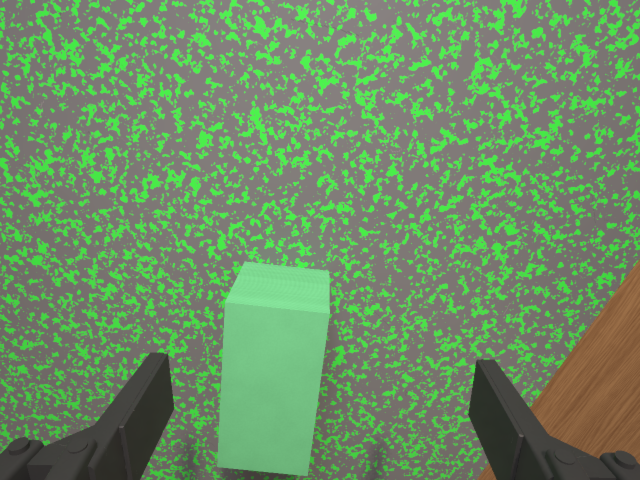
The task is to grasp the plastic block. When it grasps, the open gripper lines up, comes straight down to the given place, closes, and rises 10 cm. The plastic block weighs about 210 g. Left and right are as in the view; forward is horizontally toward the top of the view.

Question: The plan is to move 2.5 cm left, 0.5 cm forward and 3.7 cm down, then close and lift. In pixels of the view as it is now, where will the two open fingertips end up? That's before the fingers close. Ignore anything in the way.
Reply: (142, 319) and (389, 324)

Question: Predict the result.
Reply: The fingers miss it, and close on air.

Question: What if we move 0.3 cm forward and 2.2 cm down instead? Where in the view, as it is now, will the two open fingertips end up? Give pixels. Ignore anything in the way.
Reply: (189, 340) and (455, 346)

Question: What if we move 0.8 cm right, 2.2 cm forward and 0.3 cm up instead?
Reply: (183, 334) and (504, 340)

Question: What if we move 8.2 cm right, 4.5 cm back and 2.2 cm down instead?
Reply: (384, 436) and (631, 442)

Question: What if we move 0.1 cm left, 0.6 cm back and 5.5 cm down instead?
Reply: (208, 321) and (431, 325)
